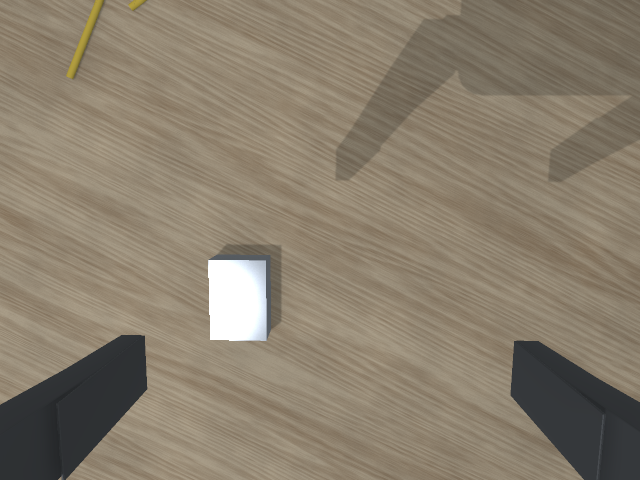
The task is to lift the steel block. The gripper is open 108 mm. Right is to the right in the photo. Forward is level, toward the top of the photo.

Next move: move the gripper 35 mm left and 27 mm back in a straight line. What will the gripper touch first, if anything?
Nothing
